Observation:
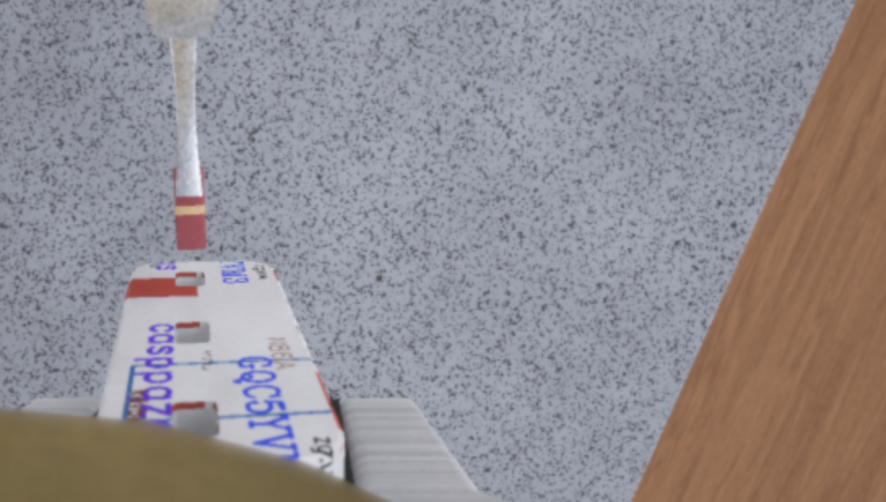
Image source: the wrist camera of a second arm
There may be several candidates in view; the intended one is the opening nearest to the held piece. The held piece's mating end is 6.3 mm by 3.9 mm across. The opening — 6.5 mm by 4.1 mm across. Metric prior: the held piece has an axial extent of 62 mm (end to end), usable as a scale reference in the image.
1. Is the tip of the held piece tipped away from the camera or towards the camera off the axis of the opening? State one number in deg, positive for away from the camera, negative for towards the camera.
-2
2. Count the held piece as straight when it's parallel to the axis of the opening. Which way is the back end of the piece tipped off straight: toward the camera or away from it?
The back end is tipped away from the camera.
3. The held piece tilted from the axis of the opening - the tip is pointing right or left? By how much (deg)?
right, 2°
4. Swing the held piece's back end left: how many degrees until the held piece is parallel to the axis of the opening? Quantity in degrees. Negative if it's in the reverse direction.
-2
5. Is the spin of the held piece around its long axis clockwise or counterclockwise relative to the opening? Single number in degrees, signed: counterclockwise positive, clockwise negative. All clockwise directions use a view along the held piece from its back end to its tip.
0
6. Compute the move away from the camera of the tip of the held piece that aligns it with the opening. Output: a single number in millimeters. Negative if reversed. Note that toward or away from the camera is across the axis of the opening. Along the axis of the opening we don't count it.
5
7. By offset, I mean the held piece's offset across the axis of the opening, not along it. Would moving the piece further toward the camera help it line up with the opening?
No
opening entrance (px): (190, 278)
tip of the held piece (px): (191, 244)
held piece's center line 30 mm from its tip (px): (182, 16)
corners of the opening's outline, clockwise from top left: (175, 272), (204, 271), (205, 285), (175, 286)
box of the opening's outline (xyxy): [175, 271, 205, 286]
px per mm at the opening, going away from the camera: 2.1
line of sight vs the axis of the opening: 73°
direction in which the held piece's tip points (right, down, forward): [0.02, 0.99, 0.12]
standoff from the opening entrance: 6 mm
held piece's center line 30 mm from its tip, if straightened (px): (191, 15)
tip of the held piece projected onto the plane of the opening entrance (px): (191, 290)
